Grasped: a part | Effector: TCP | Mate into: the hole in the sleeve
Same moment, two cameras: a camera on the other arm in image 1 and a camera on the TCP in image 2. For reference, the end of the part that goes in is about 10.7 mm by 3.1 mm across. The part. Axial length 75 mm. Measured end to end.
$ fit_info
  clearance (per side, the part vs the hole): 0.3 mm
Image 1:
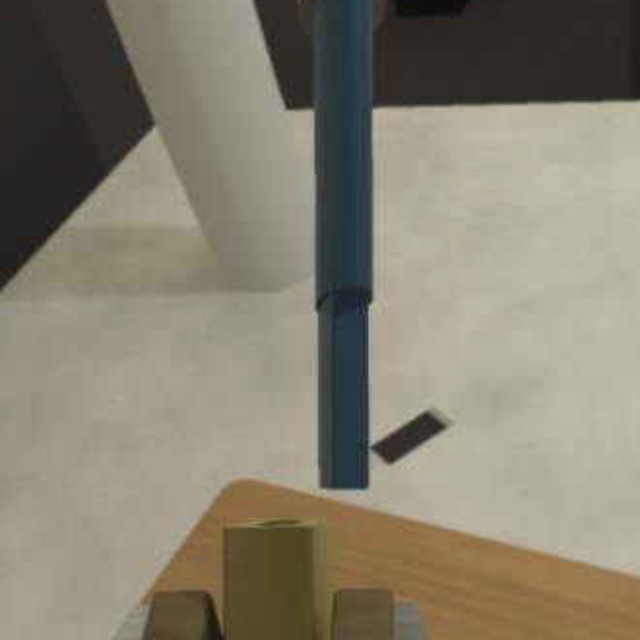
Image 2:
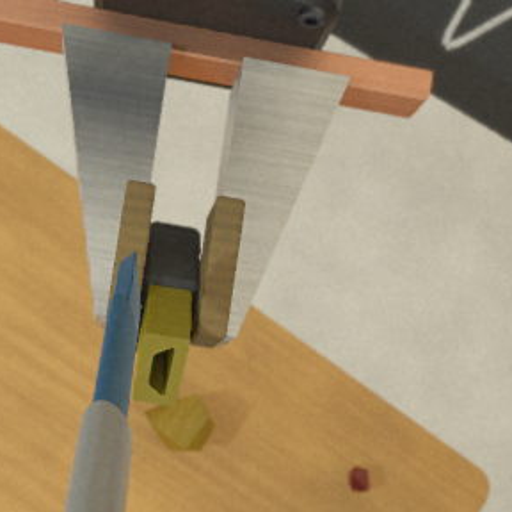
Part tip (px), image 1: (344, 488)
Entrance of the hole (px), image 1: (281, 522)
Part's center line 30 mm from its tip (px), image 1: (342, 114)
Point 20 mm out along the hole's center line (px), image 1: (279, 324)
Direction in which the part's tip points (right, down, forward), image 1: [0.01, 1.00, -0.08]
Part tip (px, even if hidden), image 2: (129, 279)
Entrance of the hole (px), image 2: (160, 371)
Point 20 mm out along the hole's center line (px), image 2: (154, 445)
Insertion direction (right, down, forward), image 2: [0.04, -0.67, 0.74]
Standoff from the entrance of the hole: 3.4 mm
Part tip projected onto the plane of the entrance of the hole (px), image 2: (131, 268)
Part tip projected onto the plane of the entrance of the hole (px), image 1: (345, 533)

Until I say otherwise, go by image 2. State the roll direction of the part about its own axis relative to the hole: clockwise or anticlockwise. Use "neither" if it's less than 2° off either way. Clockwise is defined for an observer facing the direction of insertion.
Anticlockwise

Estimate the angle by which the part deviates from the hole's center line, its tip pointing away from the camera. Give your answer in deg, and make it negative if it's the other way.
0

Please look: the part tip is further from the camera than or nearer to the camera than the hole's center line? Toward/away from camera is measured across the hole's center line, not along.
Nearer

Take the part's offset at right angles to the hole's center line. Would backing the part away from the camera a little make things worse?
No

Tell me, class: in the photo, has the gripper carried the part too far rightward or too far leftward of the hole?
It has carried it too far leftward.

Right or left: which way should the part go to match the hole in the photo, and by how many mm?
Right, 6.8 mm

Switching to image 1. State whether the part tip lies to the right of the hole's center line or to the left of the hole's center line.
Right

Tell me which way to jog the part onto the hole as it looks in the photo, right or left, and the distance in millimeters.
Left, 5.6 millimeters
